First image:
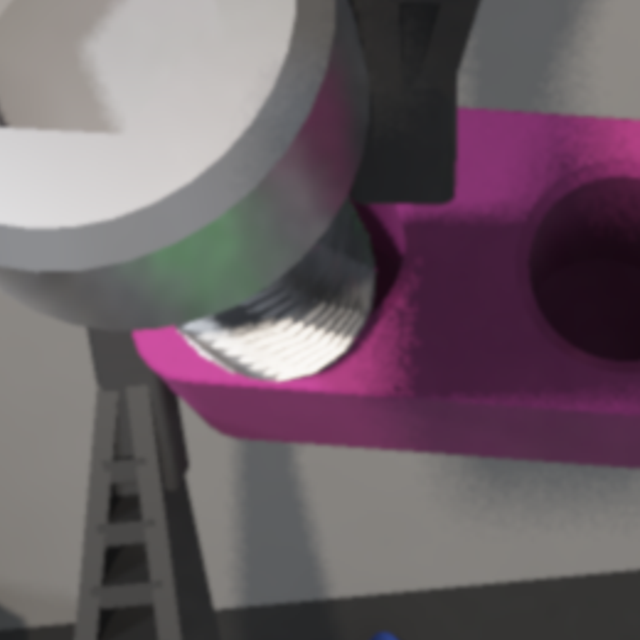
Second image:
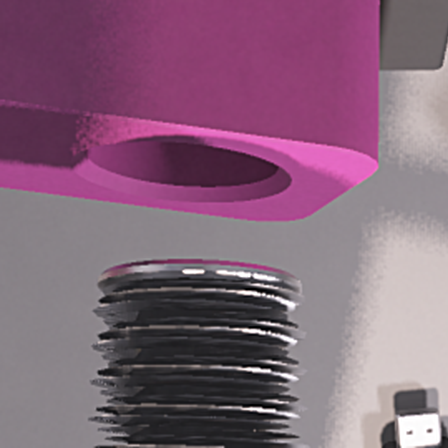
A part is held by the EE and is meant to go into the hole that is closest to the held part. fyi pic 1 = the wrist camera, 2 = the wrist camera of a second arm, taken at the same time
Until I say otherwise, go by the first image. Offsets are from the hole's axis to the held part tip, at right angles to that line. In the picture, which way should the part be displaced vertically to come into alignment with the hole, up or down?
Up
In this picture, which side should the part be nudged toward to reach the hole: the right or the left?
It should be nudged toward the right.
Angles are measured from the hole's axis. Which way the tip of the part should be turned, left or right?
It should be turned to the left.
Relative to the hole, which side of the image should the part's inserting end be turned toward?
Left
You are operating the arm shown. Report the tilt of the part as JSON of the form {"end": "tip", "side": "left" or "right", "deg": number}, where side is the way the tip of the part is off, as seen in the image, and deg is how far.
{"end": "tip", "side": "right", "deg": 3}
